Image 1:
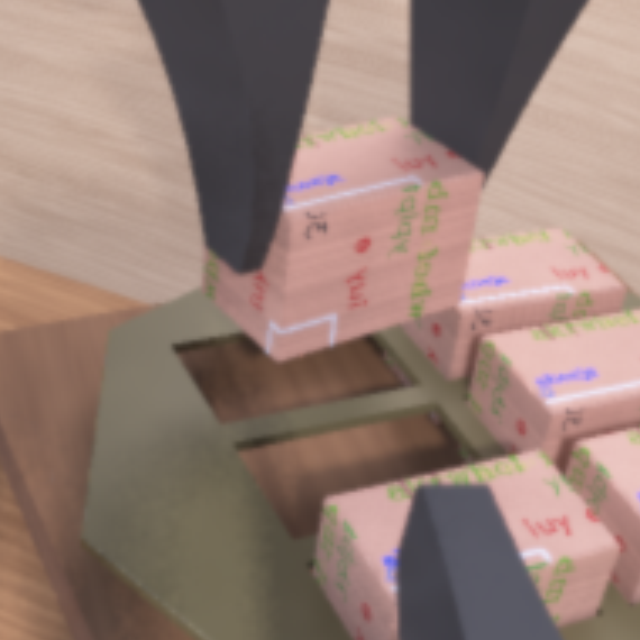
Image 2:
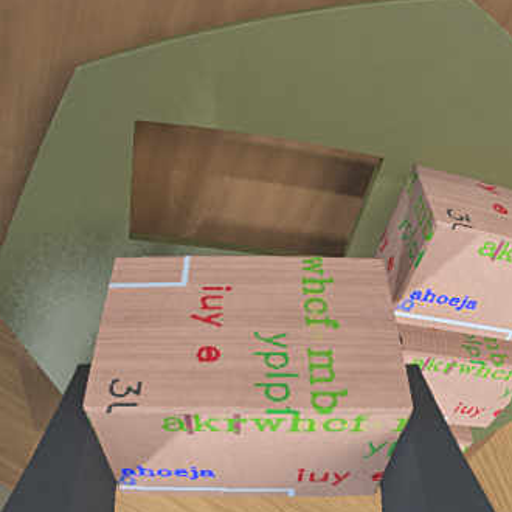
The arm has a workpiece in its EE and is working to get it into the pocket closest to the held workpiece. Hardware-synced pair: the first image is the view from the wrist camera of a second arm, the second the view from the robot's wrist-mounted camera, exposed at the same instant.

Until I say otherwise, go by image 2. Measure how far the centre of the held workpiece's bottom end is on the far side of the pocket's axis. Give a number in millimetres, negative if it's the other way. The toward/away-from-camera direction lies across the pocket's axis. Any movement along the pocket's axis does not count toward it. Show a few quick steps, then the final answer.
Image 2: leading end at (249,309), pocket at (249,197)
Image 1: leading end at (332,300), pocket at (296,364)
Let g be the gap along the axis, d the offset away from image 2's camera, and s the offset to the right in image 2
s ≈ 0.0 mm
In image 2 it looks 21.2 mm out along the axis: 0.59 g + 0.81 d = 21.2
In image 1 it looks 14.3 mm out along the axis: 0.82 g - 0.45 d + 0.36 s = 14.3
Solving: g = 22.7 mm, d = 9.6 mm
Answer: +9.6
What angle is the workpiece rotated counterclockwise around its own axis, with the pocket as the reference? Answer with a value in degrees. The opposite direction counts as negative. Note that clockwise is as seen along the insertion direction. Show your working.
Across its leading end, its midline runs from (131,309) to (366,310)
Matched to the pocket, that would run from (130,295) to (361,324)
So it's rolled about 10° counterclockwise
Answer: +10
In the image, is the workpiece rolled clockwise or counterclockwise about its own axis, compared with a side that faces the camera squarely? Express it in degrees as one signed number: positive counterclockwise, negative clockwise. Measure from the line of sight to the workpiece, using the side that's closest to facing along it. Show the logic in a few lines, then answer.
Across its leading end, its midline runs from (131,309) to (366,310)
Square to the camera, that would run from (131,309) to (366,311)
So it's rolled about 0°
Answer: 0
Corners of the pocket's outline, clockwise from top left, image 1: (170,344), (361,311), (422,384), (220,424)
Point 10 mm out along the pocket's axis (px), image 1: (300,327)
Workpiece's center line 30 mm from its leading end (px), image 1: (347,173)
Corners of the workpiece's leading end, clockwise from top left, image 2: (120,258), (377,259), (356,354), (141,353)
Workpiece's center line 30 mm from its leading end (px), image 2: (247,446)
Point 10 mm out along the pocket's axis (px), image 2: (249,227)
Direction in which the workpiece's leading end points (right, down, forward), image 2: [0.01, -0.81, 0.58]
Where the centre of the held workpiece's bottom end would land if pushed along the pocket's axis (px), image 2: (248,233)
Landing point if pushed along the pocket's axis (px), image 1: (320,387)
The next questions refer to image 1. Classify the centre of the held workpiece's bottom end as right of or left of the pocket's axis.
Right
